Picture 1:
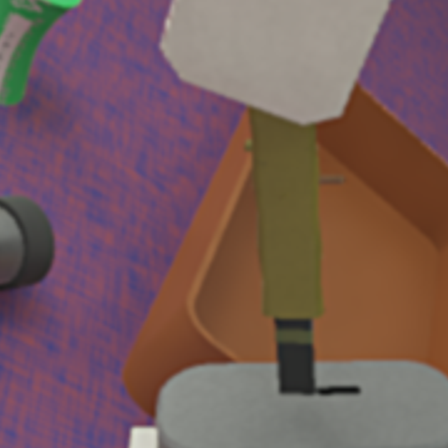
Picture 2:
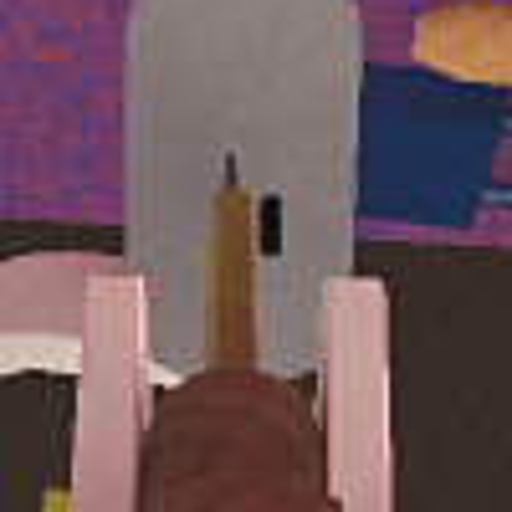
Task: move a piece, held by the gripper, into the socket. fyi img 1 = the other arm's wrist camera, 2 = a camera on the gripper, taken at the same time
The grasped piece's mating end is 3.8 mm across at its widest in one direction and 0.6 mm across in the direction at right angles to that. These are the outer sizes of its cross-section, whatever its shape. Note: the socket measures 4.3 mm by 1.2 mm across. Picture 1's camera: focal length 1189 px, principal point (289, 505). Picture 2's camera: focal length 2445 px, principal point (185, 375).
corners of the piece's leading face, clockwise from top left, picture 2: (227, 152), (236, 153), (227, 204), (218, 203)
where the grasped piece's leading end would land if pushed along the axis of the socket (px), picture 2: (227, 167)
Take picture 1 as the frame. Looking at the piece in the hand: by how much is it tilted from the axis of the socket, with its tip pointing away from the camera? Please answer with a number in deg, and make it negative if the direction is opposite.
-0.7
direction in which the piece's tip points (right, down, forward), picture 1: [0.05, 0.75, 0.66]
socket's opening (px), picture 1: (338, 390)
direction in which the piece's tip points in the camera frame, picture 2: [0.01, -0.43, 0.90]
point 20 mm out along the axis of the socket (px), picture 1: (342, 218)
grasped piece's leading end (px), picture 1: (297, 393)
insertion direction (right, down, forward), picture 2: [0.03, -0.46, 0.89]
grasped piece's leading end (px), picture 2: (227, 178)
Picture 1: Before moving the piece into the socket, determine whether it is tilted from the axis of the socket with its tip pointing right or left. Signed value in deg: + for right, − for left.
2.3
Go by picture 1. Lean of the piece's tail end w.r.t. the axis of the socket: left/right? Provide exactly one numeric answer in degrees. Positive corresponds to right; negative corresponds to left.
-2.3
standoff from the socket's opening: 2.0 mm
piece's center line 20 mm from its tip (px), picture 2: (228, 295)
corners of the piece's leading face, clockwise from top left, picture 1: (279, 390), (316, 391), (315, 395), (278, 394)
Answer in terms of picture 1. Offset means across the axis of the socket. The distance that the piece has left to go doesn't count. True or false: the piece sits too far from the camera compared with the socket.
False
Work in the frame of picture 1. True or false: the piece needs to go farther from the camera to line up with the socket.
True
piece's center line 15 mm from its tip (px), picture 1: (290, 263)
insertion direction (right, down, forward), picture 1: [0.01, 0.74, 0.67]
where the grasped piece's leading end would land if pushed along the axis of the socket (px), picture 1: (297, 408)
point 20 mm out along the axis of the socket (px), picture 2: (271, 357)
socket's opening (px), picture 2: (270, 226)
